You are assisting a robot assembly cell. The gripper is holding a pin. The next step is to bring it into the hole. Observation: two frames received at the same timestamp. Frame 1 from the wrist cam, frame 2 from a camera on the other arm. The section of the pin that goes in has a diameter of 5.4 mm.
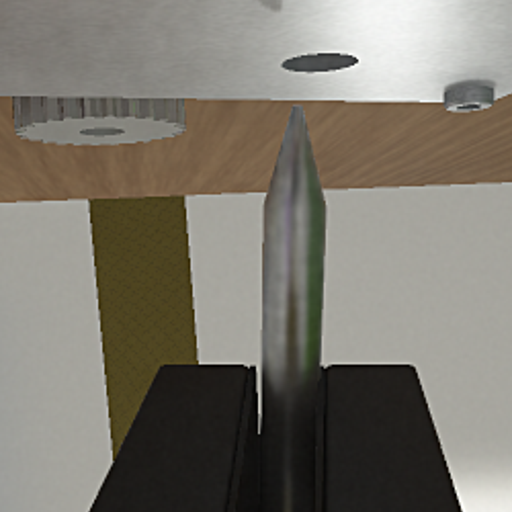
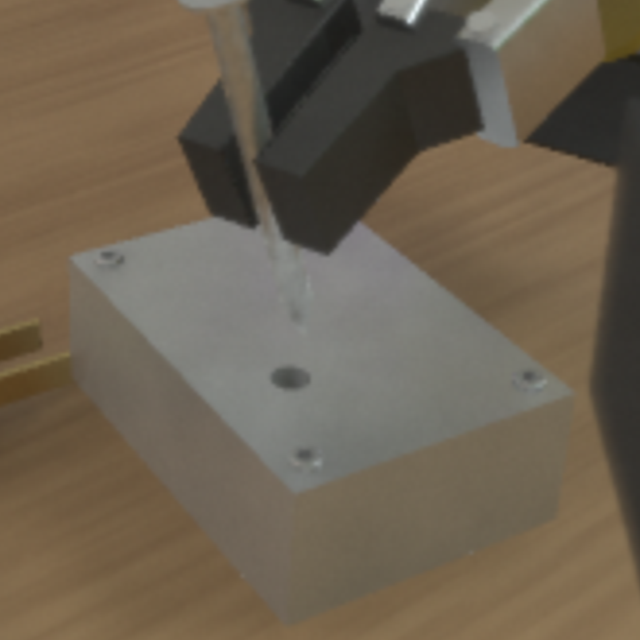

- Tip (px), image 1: (297, 105)
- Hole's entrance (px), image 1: (319, 63)
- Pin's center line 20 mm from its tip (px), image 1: (291, 340)
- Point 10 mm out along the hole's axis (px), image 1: (326, 180)
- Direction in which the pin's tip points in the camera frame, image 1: [0.04, -0.92, -0.40]
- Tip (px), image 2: (305, 333)
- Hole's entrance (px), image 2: (290, 378)
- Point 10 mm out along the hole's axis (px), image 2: (293, 327)
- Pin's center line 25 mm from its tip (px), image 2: (275, 219)
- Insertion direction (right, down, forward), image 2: [-0.03, 0.87, 0.49]
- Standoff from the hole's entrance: 5 mm
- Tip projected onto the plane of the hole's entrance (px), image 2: (303, 356)
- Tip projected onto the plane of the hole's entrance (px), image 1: (293, 45)
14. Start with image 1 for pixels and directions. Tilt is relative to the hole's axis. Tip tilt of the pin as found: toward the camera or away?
As found, the tip is tilted 15° toward the camera.
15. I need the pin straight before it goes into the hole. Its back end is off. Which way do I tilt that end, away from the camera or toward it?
Toward the camera.
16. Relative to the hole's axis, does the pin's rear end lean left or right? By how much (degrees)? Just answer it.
5° left
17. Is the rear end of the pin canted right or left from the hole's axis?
Left
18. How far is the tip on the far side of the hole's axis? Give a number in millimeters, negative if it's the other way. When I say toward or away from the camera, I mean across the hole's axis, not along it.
-6
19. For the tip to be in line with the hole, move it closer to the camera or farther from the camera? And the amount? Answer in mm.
6 mm farther
